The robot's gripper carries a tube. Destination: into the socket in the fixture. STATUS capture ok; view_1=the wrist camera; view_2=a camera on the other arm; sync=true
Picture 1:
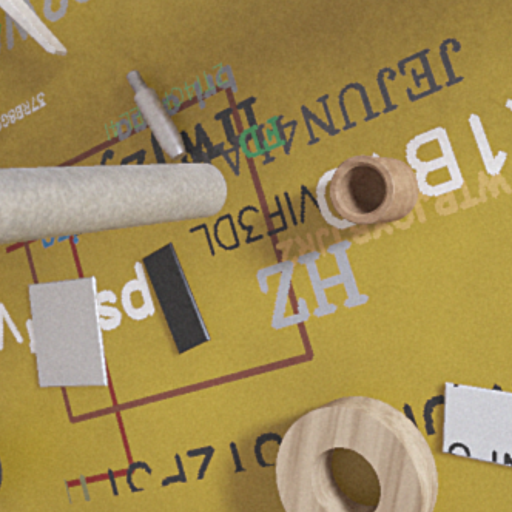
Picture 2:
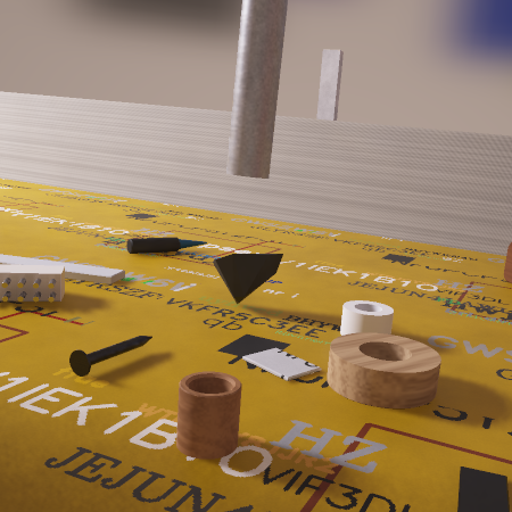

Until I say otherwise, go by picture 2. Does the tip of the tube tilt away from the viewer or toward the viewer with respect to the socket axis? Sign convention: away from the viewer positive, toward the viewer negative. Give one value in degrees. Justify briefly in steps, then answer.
If it were straight, the tube would be seen about 85° from end-on
It's seen about 87° from end-on
Its tail end leans 87 - 85 = 2° away from the viewer, so its tip points toward the viewer
Final answer: -2
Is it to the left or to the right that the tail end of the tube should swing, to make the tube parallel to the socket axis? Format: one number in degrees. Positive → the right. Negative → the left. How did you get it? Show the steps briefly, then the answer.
Tip at (247, 175)
50 mm back along its center line: (264, 5)
If it were straight, that would be at (259, 3)
The difference has a component of 5.8 px to the right
At about 3.43 px/mm, that's 5.8 / 3.43 = 1.7 mm
Its tail end leans asin(1.7 / 50) = 2° that way, so its tip points to the left
Final answer: -2
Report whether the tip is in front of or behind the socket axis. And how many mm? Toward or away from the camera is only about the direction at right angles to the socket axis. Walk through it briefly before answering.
Picture 2: tip at (247, 175), socket at (210, 383)
Picture 1: tip at (203, 190), socket at (361, 189)
Let g be the gap along the axis, d the offset away from picture 2's camera, and s the offset to the right in picture 2
s ≈ 7.7 mm
In picture 2 it looks 63.7 mm out along the axis: 0.91 g + 0.4 d - 0.01 s = 63.7
In picture 1 it looks 37.9 mm out along the axis: 0.37 g - 0.7 d + 0.61 s = 37.9
Solving: g = 73.8 mm, d = -8.4 mm
Final answer: In front, 8.4 mm
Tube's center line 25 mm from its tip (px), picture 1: (141, 195)
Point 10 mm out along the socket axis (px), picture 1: (348, 189)
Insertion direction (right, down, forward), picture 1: [0.54, -0.02, 0.84]
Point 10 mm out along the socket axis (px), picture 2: (212, 356)
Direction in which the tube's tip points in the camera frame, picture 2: [-0.12, 0.97, 0.19]
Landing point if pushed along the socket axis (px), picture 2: (232, 393)
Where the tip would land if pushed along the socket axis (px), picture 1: (327, 191)
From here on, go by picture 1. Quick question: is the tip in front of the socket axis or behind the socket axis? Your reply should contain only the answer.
Behind
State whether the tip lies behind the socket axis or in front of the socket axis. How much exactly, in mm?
Behind, 11.2 mm
